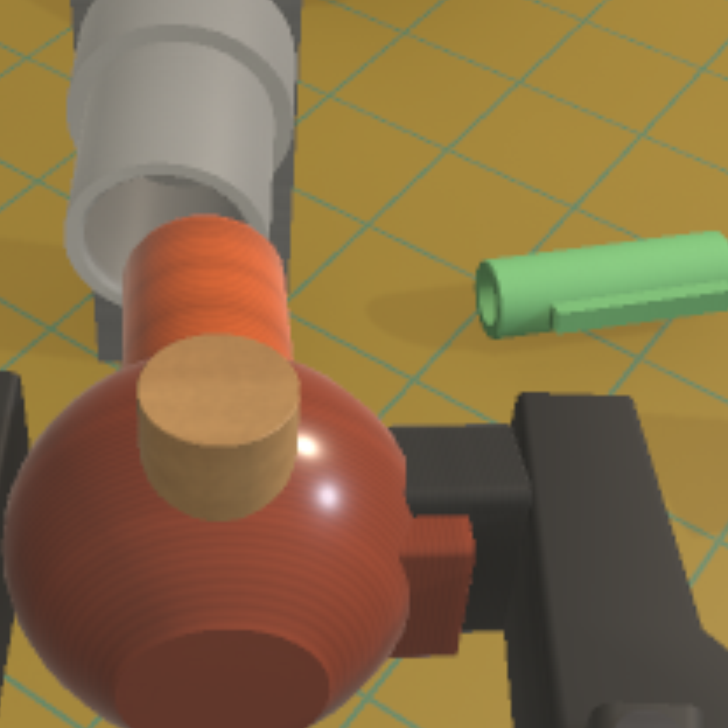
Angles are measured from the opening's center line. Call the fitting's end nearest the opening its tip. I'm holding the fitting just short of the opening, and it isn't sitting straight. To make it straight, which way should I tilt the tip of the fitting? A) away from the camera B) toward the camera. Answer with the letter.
B
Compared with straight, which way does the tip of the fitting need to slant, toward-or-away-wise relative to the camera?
Toward the camera
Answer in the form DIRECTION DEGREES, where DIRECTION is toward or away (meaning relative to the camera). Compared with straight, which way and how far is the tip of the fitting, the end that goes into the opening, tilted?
away 4
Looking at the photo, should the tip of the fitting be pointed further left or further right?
It should be pointed further right.
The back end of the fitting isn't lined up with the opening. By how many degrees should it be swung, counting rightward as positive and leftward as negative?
-5°
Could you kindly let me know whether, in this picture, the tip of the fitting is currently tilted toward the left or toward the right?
The tip is tilted toward the left.
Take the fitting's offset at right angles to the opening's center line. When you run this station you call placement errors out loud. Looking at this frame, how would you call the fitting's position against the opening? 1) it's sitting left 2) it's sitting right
2
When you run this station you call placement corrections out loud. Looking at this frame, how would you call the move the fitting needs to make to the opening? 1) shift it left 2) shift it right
1
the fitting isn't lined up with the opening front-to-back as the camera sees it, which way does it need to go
back, away from the camera
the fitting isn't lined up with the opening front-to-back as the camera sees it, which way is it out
forward, toward the camera
